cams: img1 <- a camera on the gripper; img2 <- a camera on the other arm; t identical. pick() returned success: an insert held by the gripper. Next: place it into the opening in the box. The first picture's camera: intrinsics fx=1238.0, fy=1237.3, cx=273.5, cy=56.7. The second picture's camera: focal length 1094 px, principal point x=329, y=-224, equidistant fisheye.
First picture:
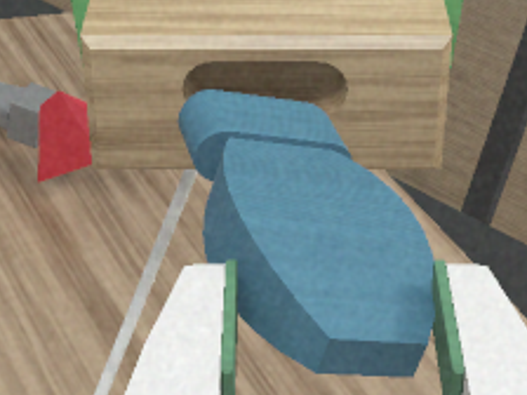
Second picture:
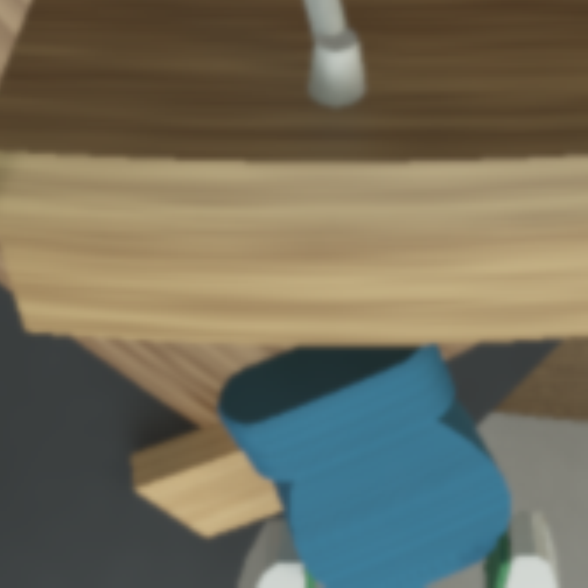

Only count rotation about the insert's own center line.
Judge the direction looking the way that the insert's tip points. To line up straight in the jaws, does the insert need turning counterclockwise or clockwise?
counterclockwise
